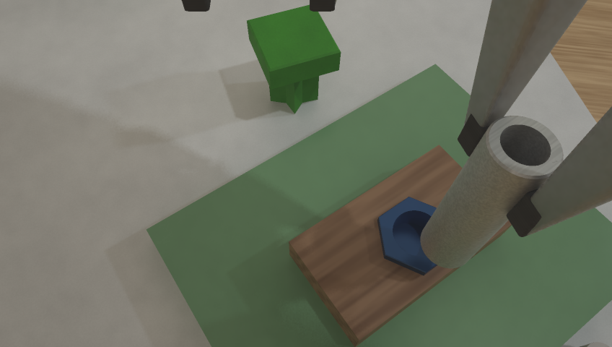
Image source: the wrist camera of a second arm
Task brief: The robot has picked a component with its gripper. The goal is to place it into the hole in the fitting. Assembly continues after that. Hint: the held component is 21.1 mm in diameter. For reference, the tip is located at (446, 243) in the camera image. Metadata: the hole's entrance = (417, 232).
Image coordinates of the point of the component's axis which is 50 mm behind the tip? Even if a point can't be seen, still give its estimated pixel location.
(496, 181)

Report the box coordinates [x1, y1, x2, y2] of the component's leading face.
[420, 219, 472, 268]

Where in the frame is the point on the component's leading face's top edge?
(442, 219)

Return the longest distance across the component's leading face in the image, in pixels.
55 px

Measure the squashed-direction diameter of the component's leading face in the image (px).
45 px

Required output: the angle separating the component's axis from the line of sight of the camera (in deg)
30°

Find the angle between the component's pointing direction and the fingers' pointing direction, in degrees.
3°

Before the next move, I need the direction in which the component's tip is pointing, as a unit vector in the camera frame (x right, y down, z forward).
[-0.04, 0.52, 0.85]

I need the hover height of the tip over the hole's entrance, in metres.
0.0230 m

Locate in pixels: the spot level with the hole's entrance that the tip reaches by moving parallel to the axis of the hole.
(432, 261)

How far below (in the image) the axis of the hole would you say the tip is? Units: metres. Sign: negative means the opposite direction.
0.0140

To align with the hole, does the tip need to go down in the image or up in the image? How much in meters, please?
up, 0.0140 m

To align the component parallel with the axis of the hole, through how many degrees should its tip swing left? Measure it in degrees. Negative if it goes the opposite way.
-2

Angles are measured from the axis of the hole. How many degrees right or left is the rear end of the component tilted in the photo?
2° right.

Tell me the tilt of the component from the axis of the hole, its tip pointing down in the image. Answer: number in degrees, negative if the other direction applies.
1

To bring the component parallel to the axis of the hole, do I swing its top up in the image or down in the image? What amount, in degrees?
down, 1°
